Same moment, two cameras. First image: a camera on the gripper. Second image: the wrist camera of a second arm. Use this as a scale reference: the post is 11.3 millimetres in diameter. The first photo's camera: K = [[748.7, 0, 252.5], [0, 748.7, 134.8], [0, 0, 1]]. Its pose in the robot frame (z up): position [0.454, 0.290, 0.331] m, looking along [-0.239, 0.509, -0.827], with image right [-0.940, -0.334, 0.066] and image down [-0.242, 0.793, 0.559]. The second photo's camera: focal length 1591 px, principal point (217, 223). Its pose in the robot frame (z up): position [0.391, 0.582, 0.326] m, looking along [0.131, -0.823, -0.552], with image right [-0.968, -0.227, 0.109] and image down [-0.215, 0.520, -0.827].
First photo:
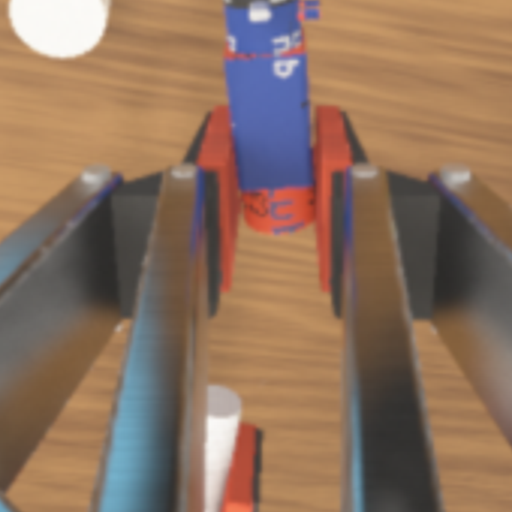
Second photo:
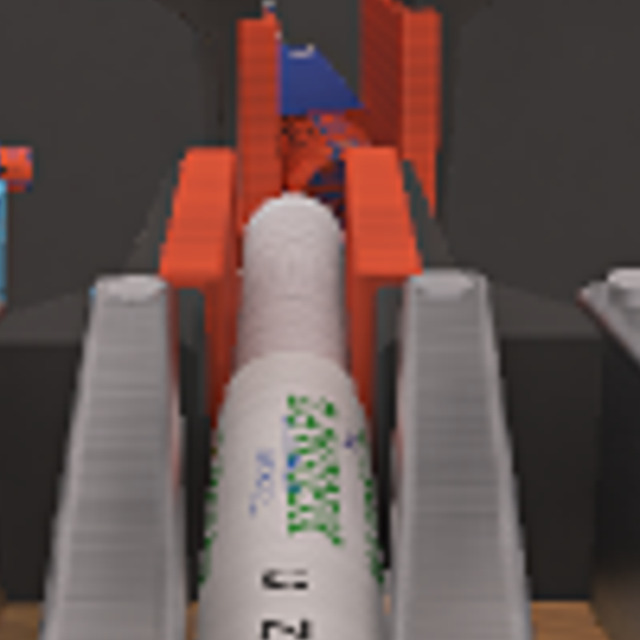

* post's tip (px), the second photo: (293, 241)
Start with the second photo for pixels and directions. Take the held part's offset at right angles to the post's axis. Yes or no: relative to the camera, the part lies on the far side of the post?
Yes
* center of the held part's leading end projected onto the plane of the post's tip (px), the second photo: (350, 316)
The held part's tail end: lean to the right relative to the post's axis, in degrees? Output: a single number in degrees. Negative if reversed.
-14.1
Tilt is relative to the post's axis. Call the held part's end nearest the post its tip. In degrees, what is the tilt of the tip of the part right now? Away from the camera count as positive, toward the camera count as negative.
+7.2°
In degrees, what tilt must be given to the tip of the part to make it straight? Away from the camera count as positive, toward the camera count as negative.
-7.2°
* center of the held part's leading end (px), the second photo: (341, 197)
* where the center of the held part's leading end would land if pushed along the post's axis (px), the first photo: (247, 380)
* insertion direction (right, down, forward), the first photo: [-0.16, 0.93, 0.32]
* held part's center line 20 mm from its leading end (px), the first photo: (273, 133)
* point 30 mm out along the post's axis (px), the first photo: (237, 288)
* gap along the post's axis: 44 mm
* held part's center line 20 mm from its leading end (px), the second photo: (305, 145)
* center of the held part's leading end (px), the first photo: (280, 215)
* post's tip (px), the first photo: (217, 401)
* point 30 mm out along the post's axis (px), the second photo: (293, 165)
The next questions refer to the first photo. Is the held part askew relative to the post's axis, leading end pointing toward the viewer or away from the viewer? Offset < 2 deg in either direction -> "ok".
away
